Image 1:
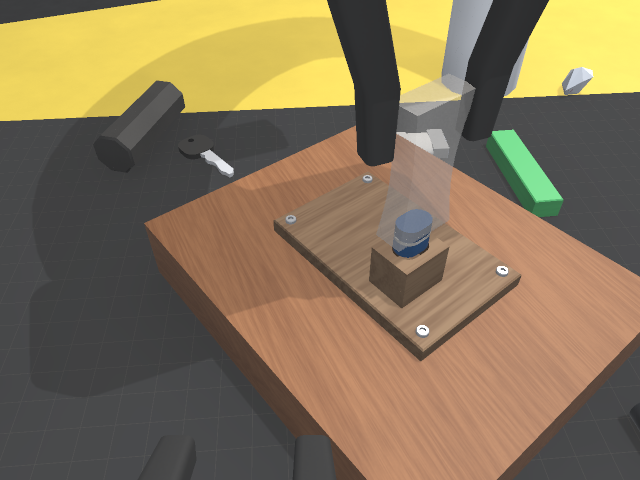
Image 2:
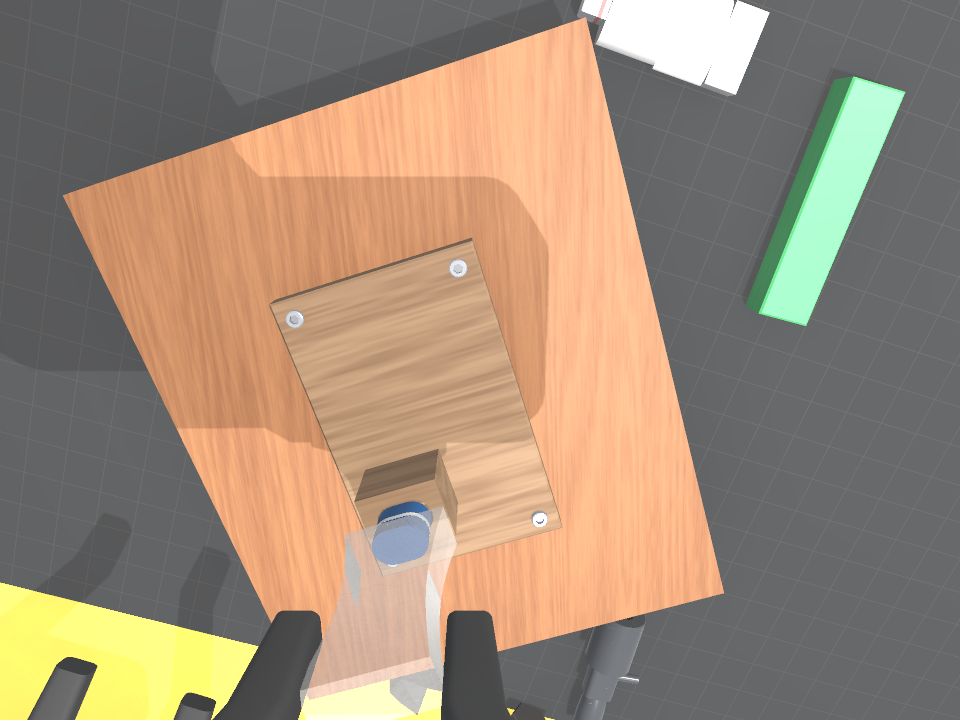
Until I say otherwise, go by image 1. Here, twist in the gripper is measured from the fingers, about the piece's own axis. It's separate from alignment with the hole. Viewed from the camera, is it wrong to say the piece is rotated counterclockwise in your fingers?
No
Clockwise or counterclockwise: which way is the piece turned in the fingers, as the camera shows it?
counterclockwise
